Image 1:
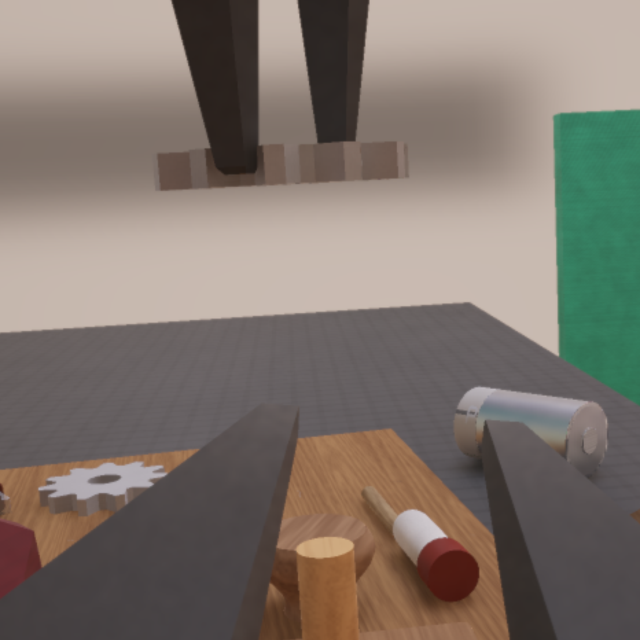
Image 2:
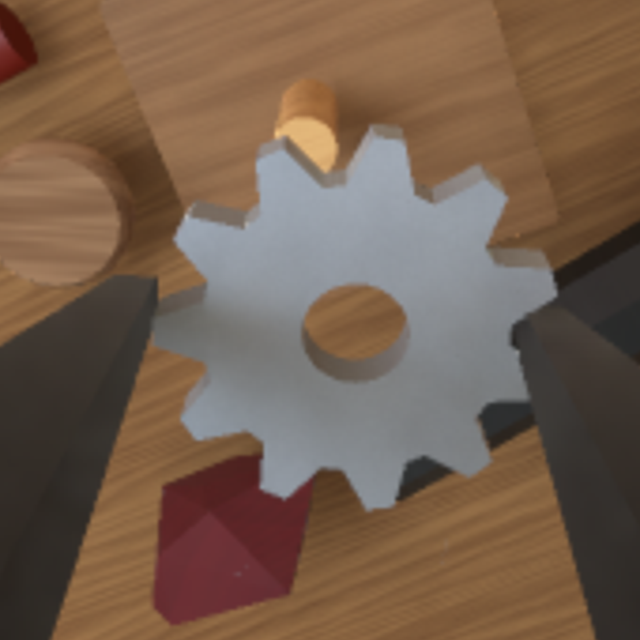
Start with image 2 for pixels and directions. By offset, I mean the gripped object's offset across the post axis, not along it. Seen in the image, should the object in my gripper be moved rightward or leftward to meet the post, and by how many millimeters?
Leftward, 9.6 mm
